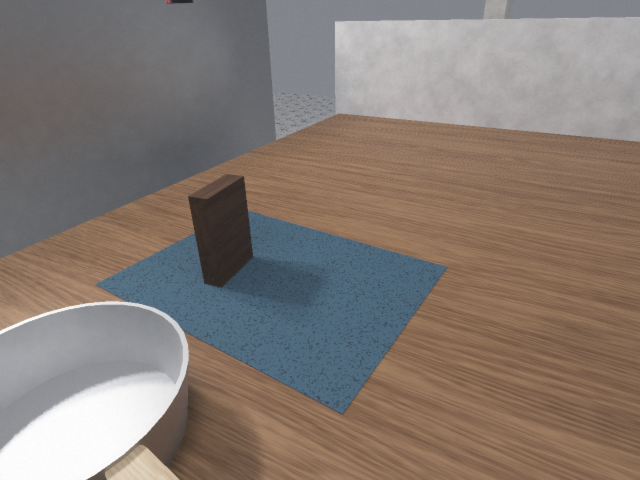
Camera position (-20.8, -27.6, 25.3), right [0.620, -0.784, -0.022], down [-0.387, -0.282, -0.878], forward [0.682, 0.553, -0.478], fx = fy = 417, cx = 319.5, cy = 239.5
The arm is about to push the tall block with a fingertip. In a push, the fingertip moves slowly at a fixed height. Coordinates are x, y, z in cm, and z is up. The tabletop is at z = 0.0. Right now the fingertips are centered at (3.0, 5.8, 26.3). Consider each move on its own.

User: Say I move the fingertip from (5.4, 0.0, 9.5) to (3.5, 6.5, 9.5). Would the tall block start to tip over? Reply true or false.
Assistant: true

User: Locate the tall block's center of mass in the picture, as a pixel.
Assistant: (224, 230)

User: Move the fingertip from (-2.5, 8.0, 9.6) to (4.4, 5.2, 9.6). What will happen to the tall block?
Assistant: It starts to tip over.
